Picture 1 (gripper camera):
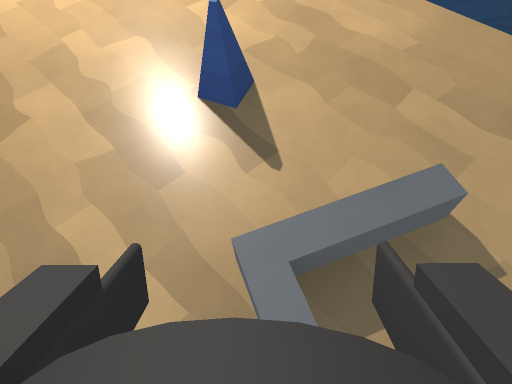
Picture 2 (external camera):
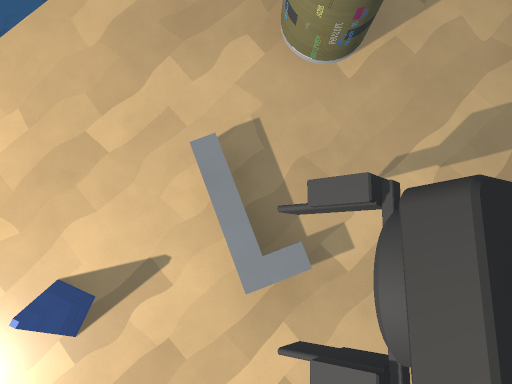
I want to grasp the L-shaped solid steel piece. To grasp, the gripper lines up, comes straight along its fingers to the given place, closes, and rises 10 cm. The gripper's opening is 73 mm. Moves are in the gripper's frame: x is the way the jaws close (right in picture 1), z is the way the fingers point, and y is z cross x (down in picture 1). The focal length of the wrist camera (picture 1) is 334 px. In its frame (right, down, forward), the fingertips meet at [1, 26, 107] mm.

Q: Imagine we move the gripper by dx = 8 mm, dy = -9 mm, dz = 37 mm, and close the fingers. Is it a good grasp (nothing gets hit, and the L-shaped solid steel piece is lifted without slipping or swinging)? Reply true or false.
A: false

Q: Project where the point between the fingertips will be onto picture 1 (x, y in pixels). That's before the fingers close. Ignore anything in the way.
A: [278, 207]

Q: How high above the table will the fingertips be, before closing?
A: 34 mm
